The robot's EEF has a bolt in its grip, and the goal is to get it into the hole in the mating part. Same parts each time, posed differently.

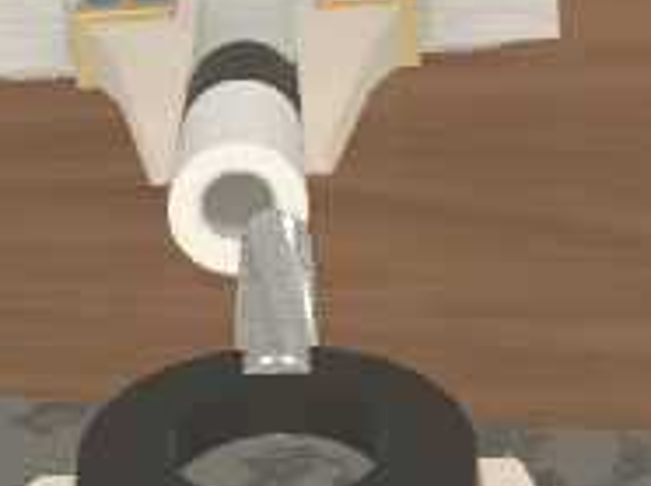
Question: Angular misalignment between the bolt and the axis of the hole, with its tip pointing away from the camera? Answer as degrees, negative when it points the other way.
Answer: 0.0

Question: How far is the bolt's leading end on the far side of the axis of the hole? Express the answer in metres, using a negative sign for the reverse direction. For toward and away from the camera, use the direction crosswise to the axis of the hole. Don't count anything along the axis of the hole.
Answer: 0.000

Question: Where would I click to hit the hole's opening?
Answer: (238, 209)

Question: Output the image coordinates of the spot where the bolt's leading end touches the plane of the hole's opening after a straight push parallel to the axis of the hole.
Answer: (275, 213)

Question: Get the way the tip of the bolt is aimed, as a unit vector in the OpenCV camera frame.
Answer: [-0.06, -0.17, 0.98]

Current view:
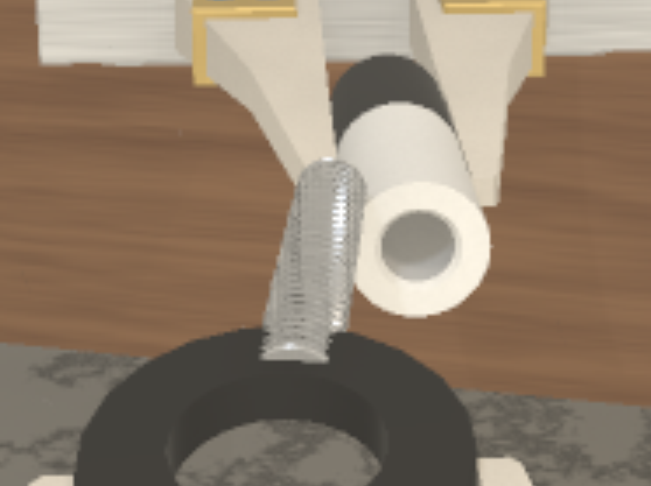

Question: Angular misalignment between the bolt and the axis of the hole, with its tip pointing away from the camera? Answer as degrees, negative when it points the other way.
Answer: -4.3

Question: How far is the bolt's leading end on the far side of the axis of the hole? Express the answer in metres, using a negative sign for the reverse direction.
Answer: -0.010

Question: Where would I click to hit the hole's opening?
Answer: (418, 249)

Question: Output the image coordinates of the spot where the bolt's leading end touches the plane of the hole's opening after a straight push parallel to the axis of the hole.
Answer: (331, 185)

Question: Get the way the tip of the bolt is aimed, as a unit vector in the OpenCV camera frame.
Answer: [0.08, -0.31, 0.95]

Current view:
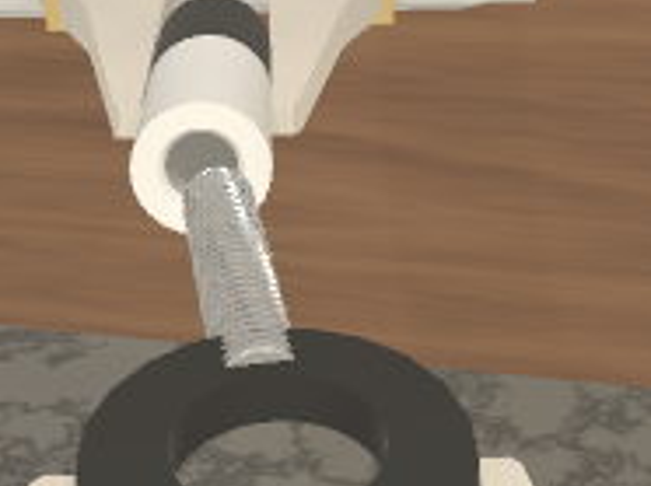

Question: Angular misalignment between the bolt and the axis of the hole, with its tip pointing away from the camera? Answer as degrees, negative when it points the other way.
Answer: -3.9

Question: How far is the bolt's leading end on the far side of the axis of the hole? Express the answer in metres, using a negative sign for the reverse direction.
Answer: 0.000

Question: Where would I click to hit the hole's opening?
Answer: (201, 169)

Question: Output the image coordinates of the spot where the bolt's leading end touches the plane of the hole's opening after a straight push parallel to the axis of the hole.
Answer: (219, 168)

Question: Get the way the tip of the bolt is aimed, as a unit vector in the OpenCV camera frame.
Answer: [-0.20, -0.29, 0.94]

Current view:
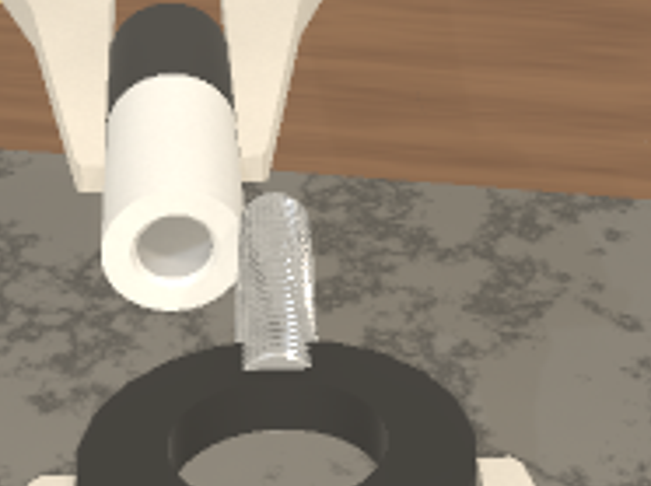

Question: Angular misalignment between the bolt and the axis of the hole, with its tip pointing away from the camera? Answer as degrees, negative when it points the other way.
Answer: 11.3

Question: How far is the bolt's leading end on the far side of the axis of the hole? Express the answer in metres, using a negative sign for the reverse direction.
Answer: -0.003

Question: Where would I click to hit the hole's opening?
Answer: (175, 251)

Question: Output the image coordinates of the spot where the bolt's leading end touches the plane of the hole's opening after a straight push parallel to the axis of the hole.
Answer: (273, 219)

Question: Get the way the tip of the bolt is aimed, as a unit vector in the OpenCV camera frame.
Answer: [-0.07, -0.21, 0.98]
